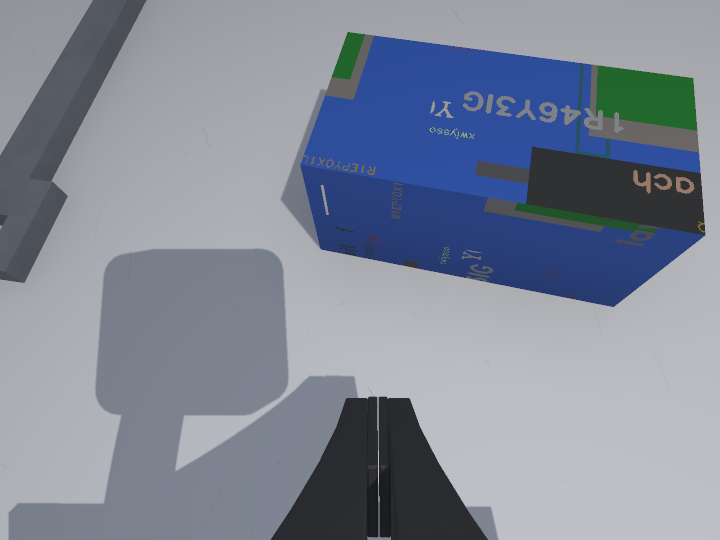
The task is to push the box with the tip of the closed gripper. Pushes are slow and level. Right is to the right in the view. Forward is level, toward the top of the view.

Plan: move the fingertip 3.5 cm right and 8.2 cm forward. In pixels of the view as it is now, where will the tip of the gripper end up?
(483, 157)

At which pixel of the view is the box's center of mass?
(484, 173)

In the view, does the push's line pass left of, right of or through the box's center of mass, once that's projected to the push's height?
Through it

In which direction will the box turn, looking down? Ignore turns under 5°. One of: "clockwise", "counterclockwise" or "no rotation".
no rotation

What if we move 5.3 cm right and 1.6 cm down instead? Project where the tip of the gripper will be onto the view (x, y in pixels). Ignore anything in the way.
(571, 432)

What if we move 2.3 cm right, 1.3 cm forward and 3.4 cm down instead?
(449, 395)
